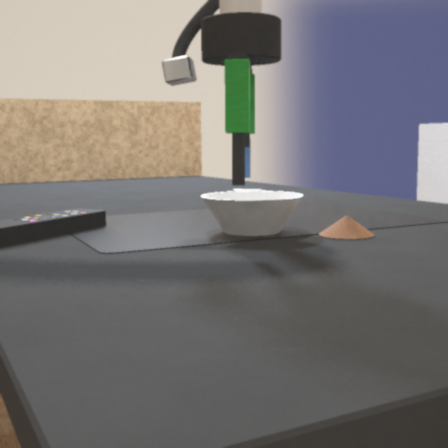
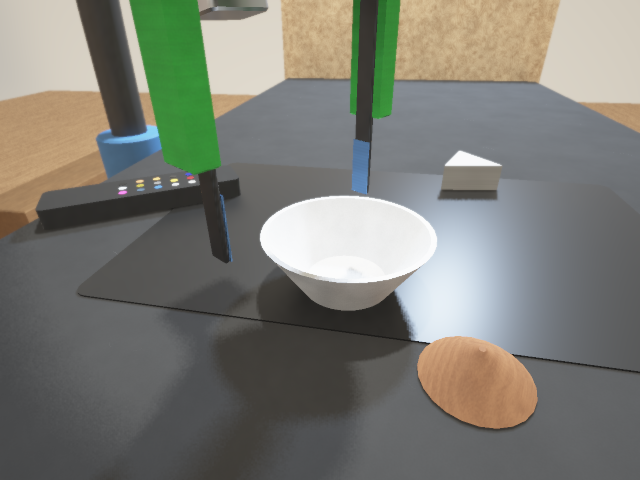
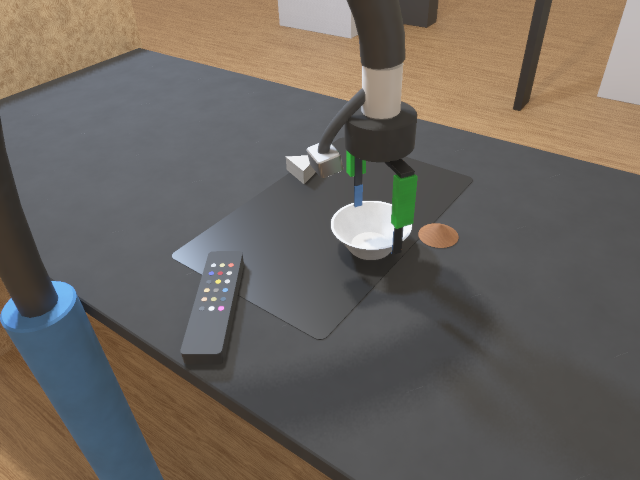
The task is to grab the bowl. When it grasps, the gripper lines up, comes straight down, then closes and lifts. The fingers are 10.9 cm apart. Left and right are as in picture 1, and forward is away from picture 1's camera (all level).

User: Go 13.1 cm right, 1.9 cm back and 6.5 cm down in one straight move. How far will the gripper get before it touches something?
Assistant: About 5.2 cm
